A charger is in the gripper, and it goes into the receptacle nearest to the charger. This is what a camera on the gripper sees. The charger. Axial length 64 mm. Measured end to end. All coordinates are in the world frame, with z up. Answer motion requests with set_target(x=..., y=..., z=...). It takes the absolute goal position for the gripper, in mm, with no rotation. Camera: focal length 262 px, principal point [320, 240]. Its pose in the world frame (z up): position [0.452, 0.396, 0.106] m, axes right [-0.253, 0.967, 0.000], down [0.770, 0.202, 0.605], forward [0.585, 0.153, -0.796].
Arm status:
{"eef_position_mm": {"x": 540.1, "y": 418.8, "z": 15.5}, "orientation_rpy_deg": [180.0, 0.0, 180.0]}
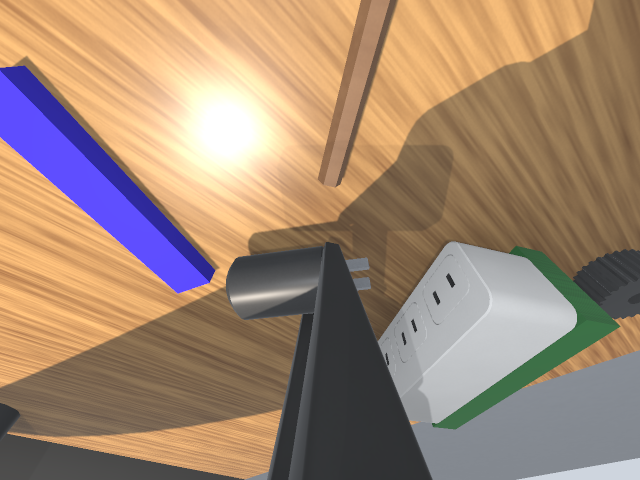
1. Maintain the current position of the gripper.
set_target(x=540.1, y=418.8, z=15.5)
